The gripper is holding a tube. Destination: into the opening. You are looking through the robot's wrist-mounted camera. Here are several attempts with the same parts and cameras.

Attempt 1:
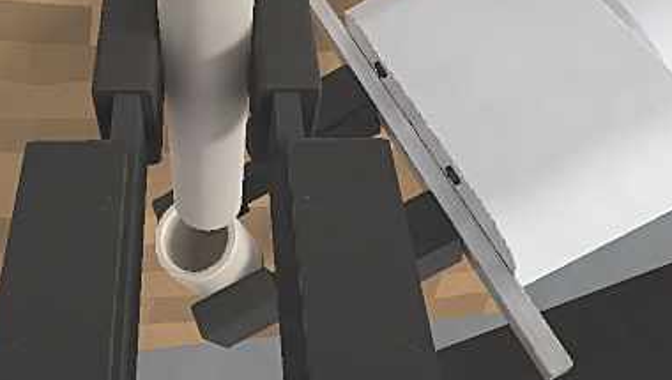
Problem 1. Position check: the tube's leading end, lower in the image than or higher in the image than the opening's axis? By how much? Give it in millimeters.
higher, 0.5 mm
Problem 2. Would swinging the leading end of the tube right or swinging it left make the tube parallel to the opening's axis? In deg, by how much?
right, 16°
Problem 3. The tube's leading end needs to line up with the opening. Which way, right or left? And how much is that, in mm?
left, 11.3 mm
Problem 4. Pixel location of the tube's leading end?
(207, 198)
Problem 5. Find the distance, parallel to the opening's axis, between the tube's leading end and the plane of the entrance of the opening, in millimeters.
26.6 mm

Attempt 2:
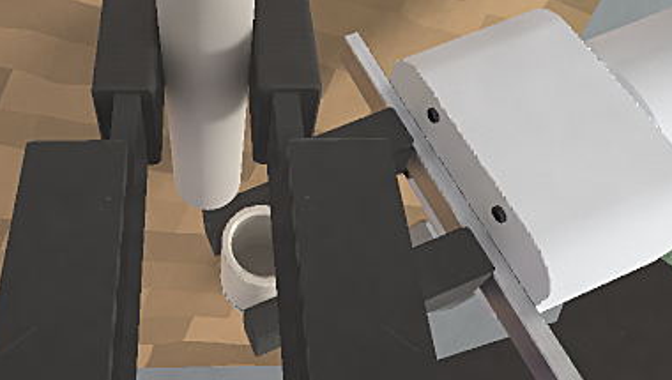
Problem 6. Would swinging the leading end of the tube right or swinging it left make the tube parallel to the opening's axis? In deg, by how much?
0°
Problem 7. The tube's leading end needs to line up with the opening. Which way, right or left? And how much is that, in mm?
right, 15.4 mm
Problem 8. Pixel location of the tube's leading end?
(207, 178)
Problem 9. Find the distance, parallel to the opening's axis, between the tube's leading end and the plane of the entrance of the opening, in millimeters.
40.1 mm

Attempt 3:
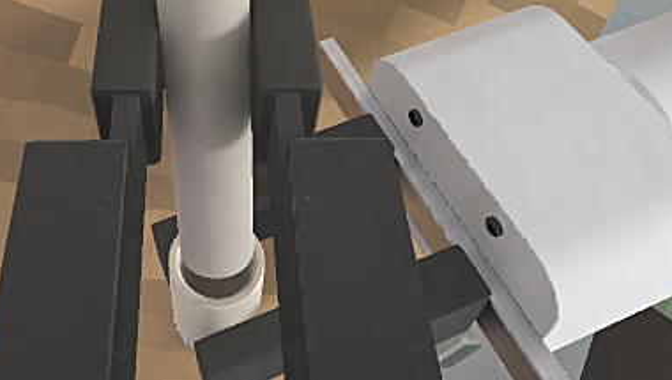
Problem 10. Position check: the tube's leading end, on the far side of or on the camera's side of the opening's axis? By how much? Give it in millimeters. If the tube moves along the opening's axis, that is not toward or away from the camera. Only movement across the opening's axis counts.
camera's side, 5.9 mm
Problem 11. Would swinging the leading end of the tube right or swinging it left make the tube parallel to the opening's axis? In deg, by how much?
left, 3°
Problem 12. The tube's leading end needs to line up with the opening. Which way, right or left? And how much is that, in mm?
left, 0.1 mm
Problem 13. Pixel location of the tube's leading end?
(216, 248)
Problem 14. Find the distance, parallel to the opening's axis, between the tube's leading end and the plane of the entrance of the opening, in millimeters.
18.7 mm

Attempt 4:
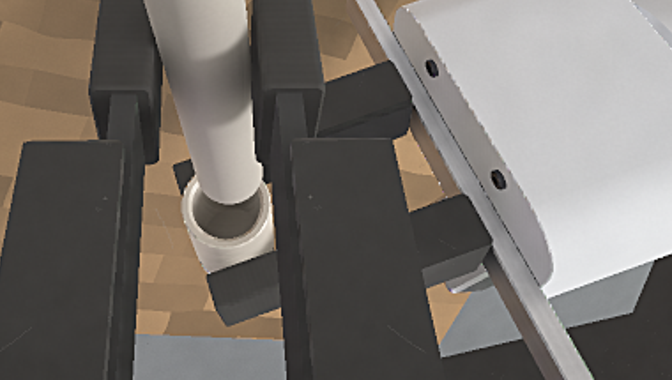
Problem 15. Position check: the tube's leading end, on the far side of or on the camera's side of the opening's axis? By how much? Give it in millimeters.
far side, 0.9 mm
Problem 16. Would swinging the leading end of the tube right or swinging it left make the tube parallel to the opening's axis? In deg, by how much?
0°
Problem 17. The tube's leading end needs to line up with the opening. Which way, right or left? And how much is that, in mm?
left, 2.5 mm
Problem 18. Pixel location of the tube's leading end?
(229, 172)
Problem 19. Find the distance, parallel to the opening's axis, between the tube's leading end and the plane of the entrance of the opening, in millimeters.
16.5 mm

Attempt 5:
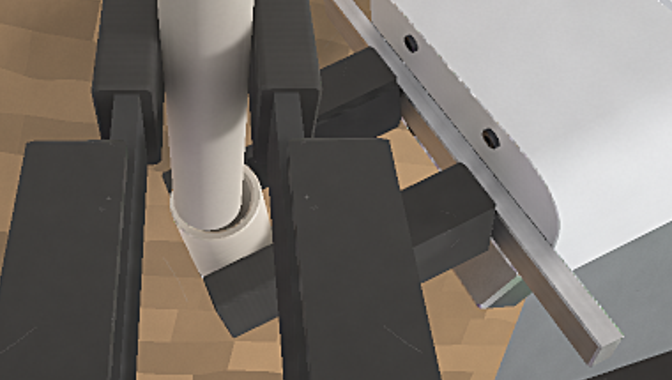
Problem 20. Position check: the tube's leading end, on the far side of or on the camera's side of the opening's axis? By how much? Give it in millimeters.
camera's side, 5.9 mm
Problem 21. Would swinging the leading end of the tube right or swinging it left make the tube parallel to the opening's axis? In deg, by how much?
right, 10°
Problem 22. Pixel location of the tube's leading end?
(207, 198)
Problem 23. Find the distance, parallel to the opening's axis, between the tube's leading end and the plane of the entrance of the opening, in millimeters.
10.5 mm
